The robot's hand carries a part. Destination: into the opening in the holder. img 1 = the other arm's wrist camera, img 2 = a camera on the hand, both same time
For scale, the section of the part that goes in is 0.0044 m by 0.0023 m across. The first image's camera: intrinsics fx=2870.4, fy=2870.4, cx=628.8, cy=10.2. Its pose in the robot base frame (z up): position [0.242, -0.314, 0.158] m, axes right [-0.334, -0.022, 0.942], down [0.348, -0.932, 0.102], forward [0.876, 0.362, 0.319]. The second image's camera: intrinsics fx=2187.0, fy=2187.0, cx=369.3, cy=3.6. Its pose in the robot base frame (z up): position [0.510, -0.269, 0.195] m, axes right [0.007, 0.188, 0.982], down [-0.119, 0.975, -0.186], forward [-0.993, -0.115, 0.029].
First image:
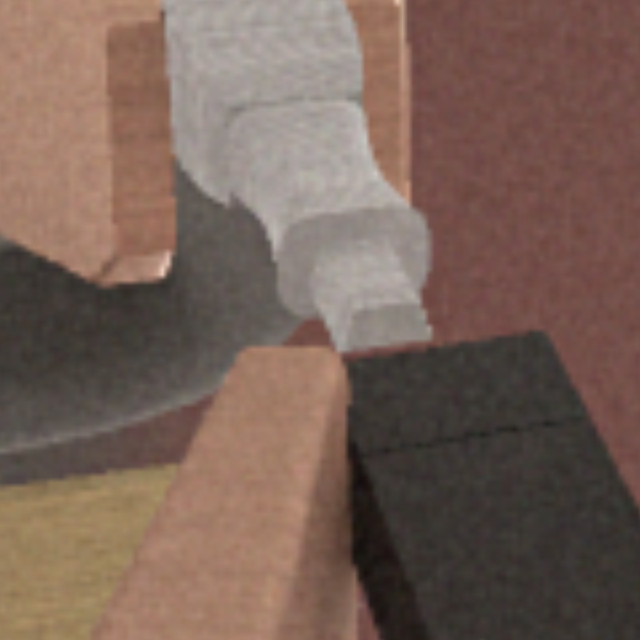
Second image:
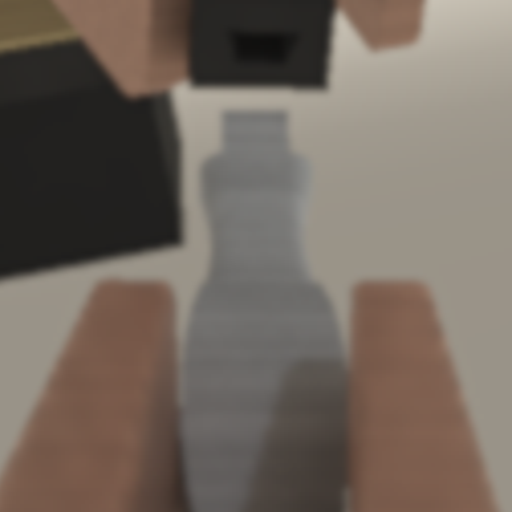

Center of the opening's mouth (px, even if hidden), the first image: (438, 419)
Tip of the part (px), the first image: (386, 325)
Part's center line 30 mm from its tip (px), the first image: (246, 53)
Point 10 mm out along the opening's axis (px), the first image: (389, 306)
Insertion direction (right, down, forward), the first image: [0.29, 0.40, -0.87]
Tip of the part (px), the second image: (254, 121)
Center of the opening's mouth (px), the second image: (262, 47)
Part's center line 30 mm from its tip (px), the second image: (264, 469)
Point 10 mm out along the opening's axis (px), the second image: (271, 142)
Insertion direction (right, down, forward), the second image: [-0.10, -0.60, 0.79]
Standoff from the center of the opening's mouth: 6 mm
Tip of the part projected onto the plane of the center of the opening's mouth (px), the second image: (248, 61)
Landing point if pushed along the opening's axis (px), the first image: (418, 398)
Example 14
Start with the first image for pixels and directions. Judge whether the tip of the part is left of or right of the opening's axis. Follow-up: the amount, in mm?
0 mm
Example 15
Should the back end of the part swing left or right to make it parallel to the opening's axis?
Right
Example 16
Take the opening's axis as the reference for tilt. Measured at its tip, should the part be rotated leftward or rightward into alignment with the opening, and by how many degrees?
Leftward, 2.2°
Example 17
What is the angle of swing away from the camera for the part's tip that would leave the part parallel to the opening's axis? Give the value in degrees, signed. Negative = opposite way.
-0.8
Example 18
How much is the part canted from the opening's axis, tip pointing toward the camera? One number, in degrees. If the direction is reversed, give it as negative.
-0.8
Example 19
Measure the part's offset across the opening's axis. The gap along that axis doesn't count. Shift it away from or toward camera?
Away
